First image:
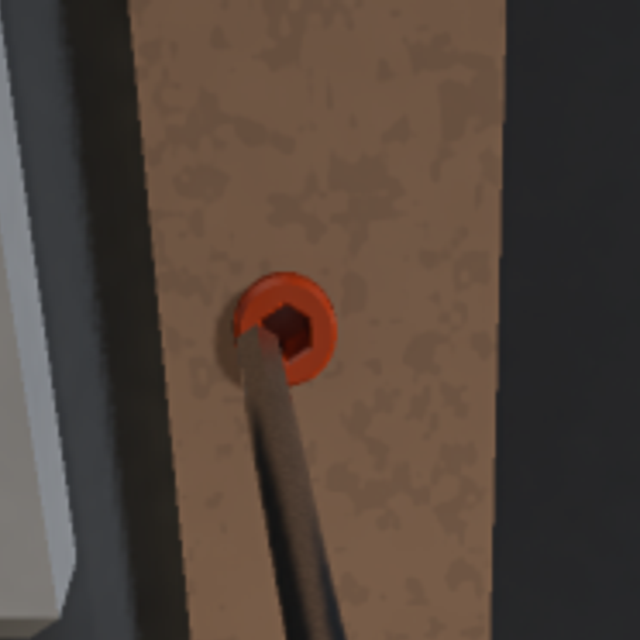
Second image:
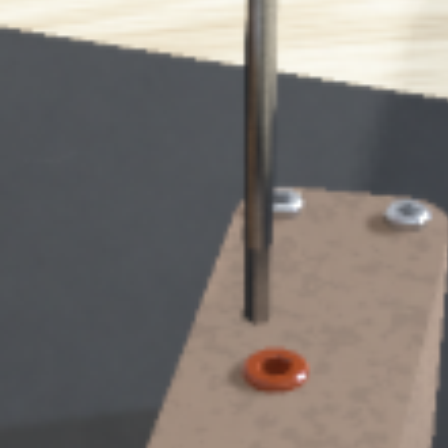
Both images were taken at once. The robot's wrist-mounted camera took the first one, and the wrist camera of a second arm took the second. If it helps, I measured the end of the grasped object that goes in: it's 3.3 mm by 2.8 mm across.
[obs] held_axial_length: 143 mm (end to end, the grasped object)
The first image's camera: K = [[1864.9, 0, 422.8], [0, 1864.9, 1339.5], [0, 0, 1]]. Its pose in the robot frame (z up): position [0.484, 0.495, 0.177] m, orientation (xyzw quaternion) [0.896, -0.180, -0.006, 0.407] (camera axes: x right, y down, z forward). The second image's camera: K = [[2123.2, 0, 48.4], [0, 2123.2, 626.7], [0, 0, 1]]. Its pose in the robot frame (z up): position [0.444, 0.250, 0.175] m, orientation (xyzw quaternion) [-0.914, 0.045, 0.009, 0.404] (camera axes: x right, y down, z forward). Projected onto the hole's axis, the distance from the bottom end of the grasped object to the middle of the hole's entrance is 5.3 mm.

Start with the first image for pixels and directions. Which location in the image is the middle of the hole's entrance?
[286, 334]
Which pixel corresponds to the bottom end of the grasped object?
[257, 348]
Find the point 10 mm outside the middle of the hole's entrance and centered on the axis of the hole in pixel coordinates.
[299, 388]
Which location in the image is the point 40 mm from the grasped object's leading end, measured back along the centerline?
[312, 621]
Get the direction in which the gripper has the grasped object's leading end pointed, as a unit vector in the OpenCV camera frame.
[-0.14, -0.73, 0.67]
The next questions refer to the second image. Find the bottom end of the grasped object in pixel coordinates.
[257, 318]
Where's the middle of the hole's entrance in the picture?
[275, 365]
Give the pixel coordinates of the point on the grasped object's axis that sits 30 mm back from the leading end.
[260, 74]
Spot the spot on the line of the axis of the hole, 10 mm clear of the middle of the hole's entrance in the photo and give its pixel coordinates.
[277, 290]
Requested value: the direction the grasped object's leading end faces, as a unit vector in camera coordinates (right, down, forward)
[0.05, 0.74, 0.67]
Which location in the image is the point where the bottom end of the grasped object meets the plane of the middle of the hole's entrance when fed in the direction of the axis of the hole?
[256, 357]
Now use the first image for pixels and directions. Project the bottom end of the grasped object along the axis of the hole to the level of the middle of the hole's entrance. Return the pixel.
[251, 320]
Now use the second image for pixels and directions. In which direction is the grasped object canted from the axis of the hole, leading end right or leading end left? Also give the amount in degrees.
0°
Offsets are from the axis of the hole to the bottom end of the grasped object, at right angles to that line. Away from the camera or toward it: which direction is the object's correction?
Toward the camera.
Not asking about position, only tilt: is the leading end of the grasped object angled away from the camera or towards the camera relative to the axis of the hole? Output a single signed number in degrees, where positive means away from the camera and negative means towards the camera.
0
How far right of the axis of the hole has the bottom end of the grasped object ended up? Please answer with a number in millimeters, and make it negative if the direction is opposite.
-2.2
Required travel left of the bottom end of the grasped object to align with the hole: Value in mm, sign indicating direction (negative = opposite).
-2.2
